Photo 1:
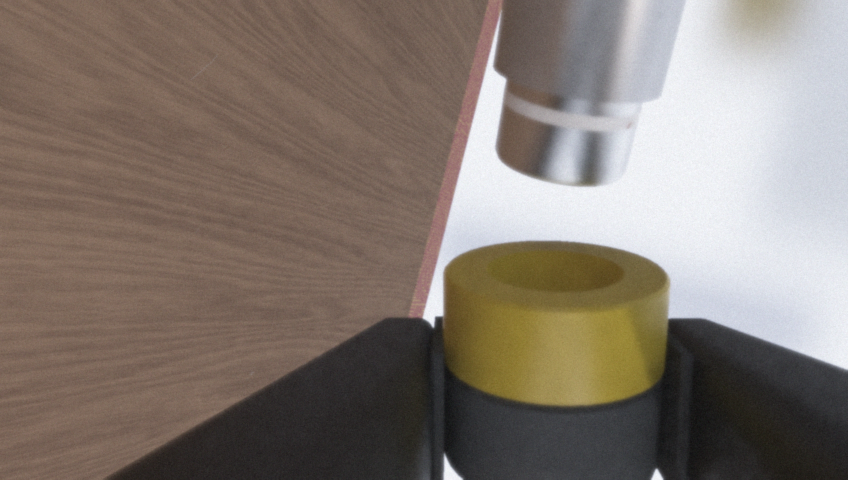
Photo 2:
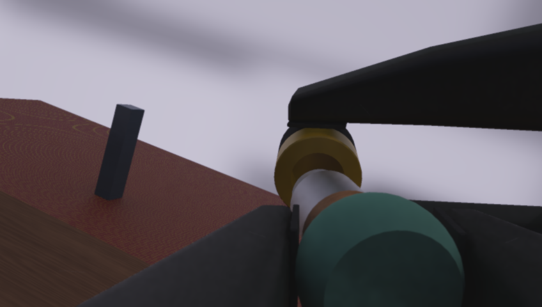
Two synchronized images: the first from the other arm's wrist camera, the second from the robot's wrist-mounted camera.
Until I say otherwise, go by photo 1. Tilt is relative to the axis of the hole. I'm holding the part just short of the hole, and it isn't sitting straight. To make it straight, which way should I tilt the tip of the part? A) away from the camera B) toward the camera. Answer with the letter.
B
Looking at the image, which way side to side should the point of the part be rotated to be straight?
Right
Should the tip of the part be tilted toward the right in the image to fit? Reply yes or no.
yes
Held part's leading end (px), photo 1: (558, 162)
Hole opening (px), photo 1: (554, 269)
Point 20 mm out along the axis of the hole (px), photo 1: (560, 93)
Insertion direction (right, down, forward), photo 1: [0.01, 0.96, 0.27]
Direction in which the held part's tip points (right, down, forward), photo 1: [-0.12, 0.89, 0.44]
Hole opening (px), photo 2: (317, 178)
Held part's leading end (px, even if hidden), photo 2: (318, 195)
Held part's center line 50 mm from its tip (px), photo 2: (375, 272)
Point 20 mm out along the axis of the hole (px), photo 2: (318, 207)
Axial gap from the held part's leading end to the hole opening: 12 mm
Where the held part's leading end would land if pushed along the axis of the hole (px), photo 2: (317, 178)
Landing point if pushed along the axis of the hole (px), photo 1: (555, 269)
